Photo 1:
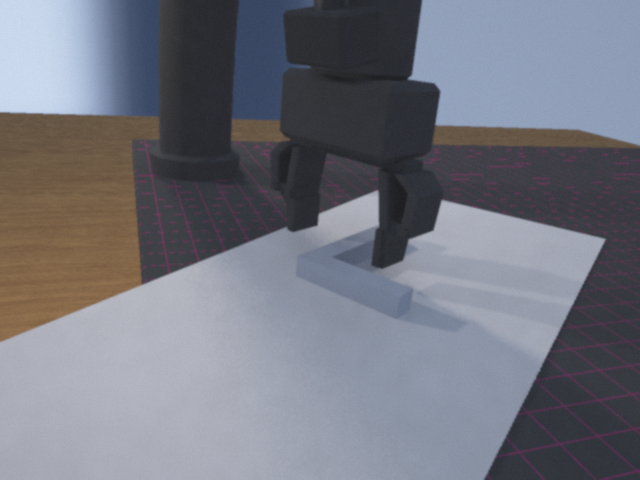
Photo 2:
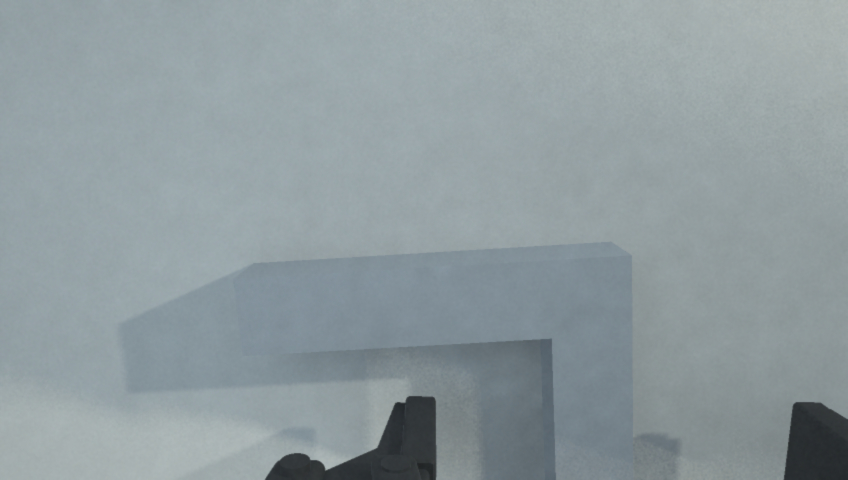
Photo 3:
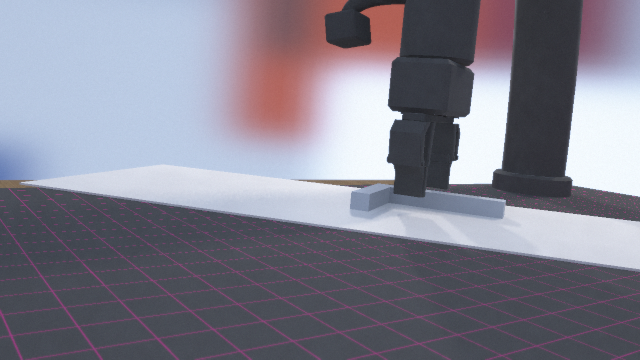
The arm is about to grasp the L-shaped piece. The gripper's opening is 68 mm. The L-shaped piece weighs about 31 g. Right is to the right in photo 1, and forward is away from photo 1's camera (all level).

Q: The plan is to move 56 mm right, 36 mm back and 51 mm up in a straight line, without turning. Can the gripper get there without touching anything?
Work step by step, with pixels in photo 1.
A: Path of the gripper's tip: [342, 244] to [450, 191]
Height above the table: 13 mm to 64 mm
Nothing is in the way.
Answer: Yes.
